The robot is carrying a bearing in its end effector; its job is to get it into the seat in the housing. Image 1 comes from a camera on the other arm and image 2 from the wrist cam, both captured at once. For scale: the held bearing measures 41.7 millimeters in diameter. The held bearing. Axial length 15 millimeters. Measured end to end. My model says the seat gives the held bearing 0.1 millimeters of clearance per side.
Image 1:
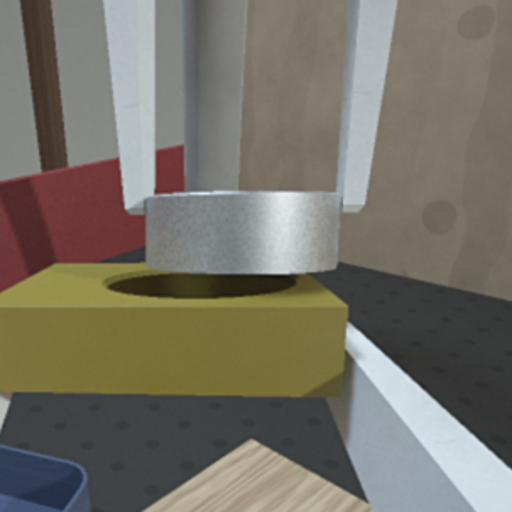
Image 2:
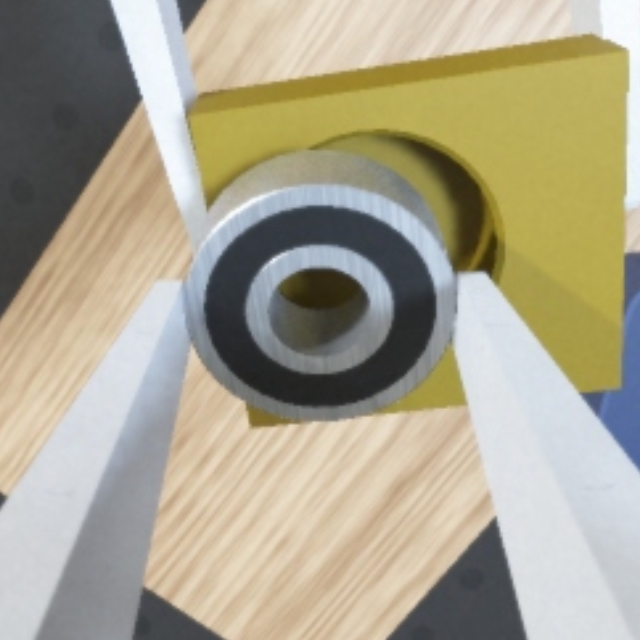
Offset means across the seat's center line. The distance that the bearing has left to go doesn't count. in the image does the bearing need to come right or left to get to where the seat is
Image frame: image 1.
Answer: left

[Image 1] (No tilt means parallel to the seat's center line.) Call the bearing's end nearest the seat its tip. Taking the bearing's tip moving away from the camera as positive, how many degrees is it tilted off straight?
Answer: -3°
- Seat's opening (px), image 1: [197, 280]
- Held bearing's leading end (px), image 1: [238, 265]
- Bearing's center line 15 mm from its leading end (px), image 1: [240, 196]
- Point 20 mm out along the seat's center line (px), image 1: [197, 190]
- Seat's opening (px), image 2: [373, 257]
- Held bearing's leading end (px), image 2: [318, 269]
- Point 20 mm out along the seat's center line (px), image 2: [382, 308]
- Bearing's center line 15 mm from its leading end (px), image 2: [319, 312]
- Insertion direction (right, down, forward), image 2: [0.05, -0.45, 0.89]
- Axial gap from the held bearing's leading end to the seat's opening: 3.5 mm
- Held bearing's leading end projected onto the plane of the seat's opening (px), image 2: [318, 261]
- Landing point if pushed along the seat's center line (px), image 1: [238, 280]

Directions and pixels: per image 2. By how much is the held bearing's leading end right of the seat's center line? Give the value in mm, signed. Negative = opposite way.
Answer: -9.3
